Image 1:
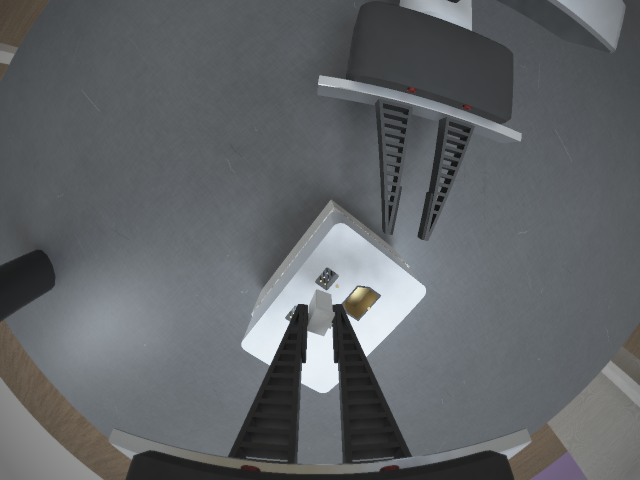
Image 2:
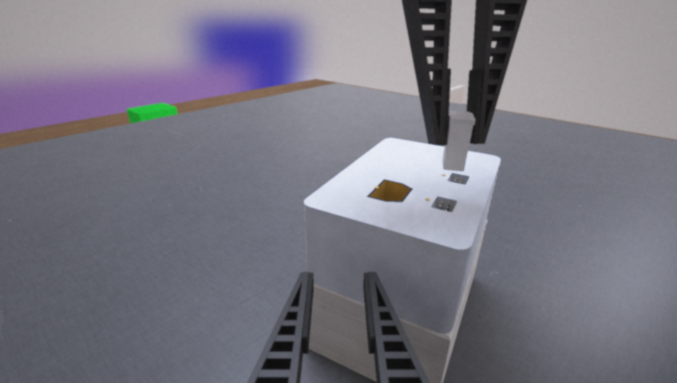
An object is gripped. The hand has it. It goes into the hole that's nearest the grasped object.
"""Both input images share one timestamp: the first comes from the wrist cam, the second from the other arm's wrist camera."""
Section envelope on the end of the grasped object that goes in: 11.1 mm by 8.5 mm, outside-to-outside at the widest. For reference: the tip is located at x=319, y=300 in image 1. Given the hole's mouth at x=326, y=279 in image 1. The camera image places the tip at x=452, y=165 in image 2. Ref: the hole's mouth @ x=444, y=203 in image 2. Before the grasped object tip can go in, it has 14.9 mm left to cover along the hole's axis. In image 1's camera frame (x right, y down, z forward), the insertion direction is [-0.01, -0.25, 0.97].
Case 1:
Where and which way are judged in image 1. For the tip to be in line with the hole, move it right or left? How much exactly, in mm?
4.2 mm right
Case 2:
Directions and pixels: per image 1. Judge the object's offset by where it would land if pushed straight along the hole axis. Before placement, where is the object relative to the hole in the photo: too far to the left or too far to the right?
It's too far to the left.
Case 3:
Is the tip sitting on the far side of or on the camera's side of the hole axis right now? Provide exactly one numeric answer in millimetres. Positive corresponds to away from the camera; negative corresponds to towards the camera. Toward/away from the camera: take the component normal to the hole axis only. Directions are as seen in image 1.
5.6
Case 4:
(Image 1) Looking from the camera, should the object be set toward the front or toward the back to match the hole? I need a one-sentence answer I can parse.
It should be set toward the front.
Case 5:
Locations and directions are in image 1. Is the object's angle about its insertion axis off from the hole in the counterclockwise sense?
Yes.
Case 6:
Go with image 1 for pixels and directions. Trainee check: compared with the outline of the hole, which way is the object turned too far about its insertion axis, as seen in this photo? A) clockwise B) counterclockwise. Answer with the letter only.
B
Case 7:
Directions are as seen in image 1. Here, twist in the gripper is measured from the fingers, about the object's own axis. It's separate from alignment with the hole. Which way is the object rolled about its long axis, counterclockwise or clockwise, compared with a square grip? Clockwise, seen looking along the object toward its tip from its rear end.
Clockwise
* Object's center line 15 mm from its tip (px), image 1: x=320, y=315
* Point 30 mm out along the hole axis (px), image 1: x=328, y=304
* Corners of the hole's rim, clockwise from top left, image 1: x=326, y=266, x=339, y=275, x=326, y=290, x=314, y=282
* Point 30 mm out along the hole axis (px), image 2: x=455, y=136
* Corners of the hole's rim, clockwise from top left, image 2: x=437, y=196, x=457, y=200, x=452, y=212, x=430, y=207
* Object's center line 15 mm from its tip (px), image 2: x=458, y=131
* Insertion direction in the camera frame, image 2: [-0.01, 0.89, 0.46]
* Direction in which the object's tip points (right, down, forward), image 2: [-0.01, 0.89, 0.45]
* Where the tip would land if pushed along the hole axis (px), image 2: x=447, y=197
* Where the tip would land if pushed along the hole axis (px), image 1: x=319, y=288
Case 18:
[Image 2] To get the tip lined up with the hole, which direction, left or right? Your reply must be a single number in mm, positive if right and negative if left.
-0.7
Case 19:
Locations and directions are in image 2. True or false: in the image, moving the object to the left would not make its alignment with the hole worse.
True
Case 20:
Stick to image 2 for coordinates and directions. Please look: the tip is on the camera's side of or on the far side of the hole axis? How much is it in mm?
6.9 mm to the far side
